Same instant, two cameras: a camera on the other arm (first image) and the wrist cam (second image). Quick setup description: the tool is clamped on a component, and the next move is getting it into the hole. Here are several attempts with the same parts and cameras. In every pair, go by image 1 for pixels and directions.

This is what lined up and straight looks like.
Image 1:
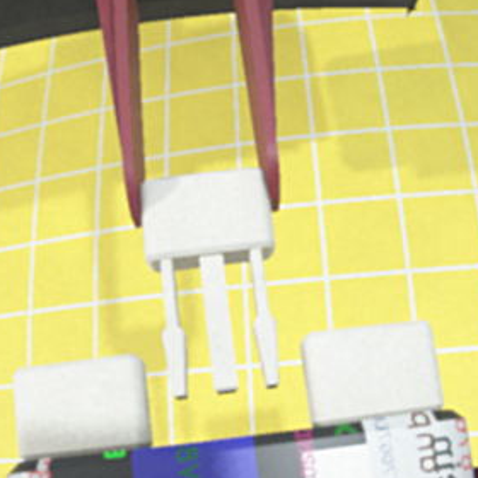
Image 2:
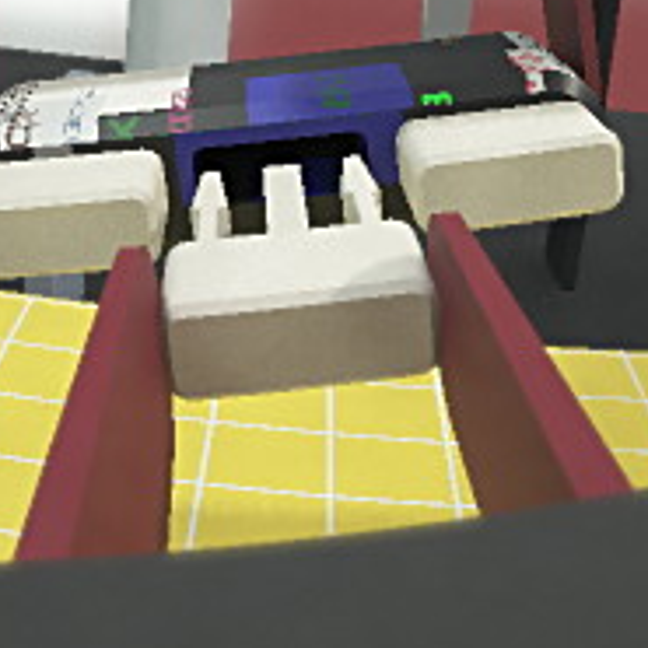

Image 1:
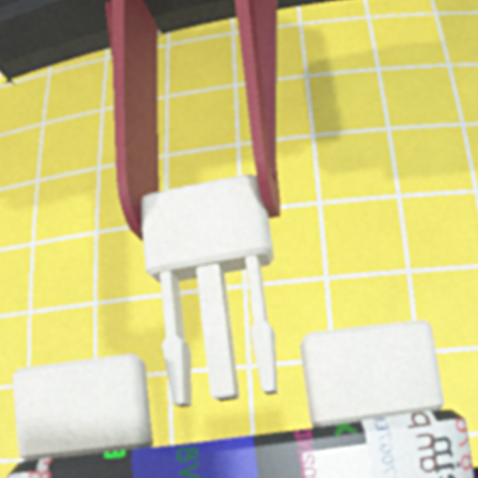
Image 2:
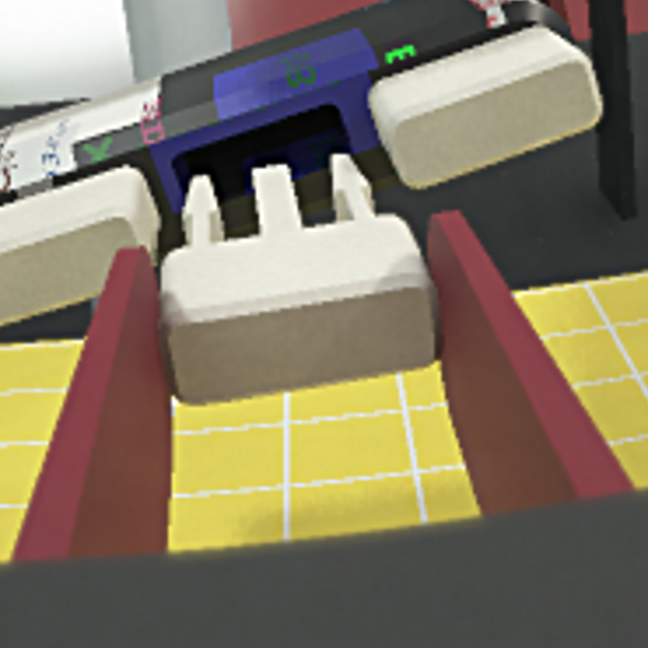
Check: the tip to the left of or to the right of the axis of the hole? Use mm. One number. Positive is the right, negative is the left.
0
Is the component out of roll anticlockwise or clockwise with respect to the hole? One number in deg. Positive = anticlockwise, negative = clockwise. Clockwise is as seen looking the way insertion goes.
-10
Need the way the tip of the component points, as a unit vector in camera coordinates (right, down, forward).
[0.13, 0.98, -0.15]
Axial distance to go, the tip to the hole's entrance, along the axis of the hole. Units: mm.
8 mm

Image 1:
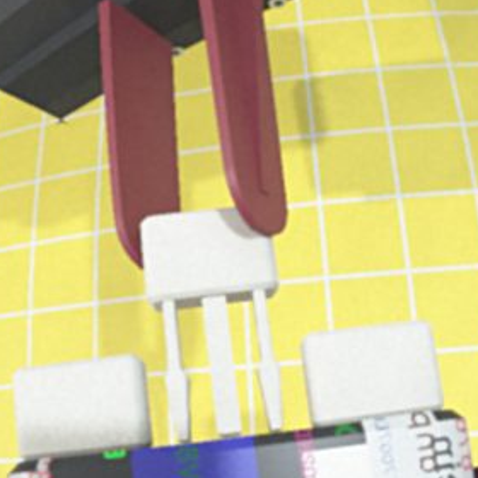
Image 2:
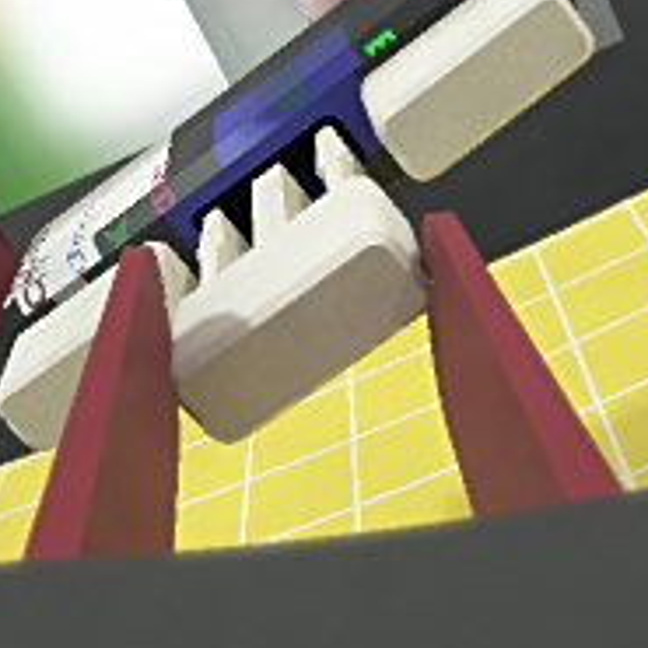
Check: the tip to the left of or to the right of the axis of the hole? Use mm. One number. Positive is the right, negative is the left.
0
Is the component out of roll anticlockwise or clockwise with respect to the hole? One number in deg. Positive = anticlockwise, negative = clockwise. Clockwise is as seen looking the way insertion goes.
0
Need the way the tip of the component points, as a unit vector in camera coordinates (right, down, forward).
[0.13, 0.98, -0.14]
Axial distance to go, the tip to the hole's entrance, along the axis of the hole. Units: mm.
1 mm

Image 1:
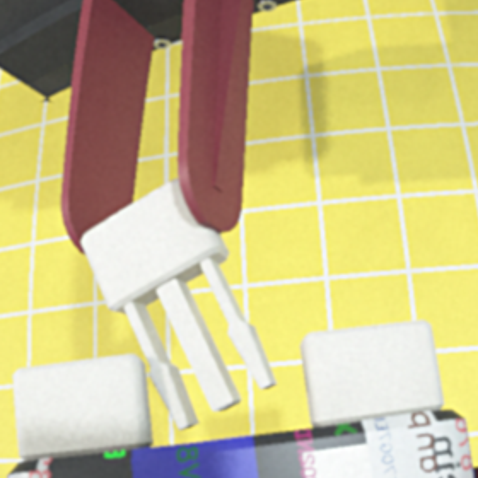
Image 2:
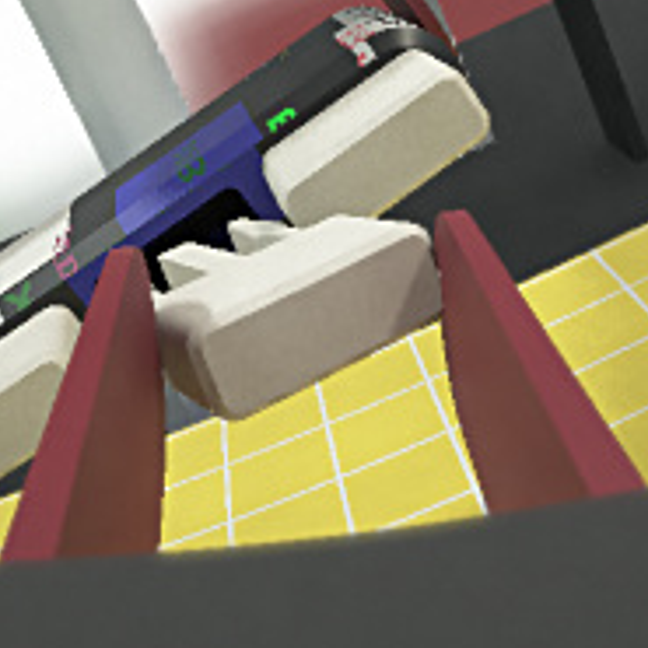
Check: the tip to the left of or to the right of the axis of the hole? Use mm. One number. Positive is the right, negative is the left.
0
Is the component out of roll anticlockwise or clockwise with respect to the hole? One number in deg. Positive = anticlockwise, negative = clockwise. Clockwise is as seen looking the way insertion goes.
-16
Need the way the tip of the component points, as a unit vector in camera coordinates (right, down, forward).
[0.43, 0.89, -0.10]
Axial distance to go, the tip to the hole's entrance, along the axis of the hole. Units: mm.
6 mm

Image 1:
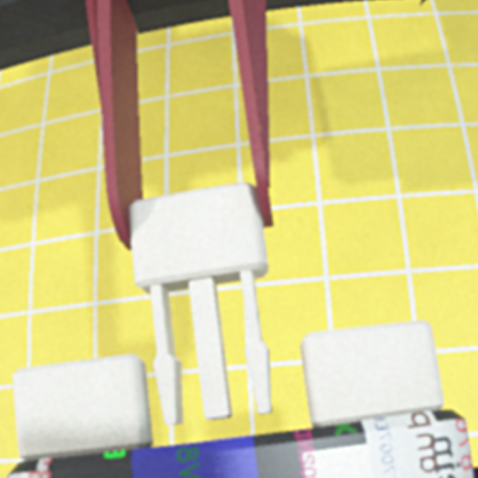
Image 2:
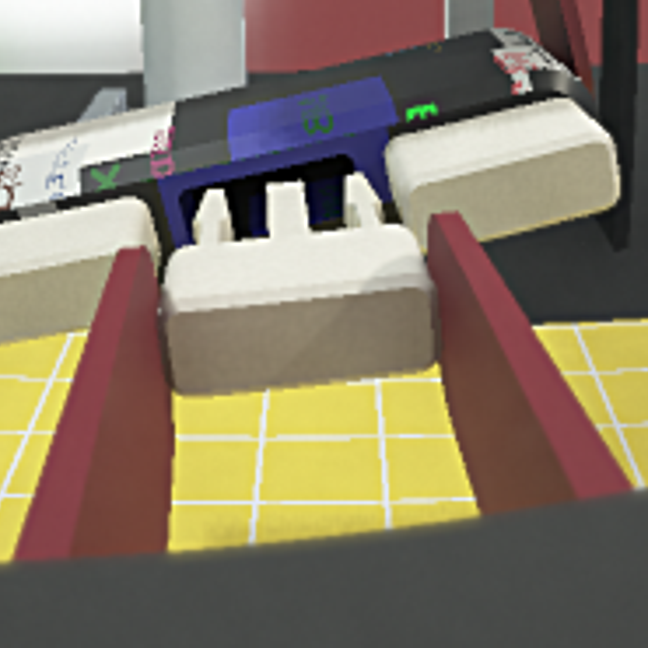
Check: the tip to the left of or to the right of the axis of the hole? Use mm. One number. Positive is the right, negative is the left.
-2
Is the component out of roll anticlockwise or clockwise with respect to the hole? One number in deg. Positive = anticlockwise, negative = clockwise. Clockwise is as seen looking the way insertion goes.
-7
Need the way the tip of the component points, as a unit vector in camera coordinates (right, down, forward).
[0.13, 0.99, -0.08]
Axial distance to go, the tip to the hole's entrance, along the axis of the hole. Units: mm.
4 mm
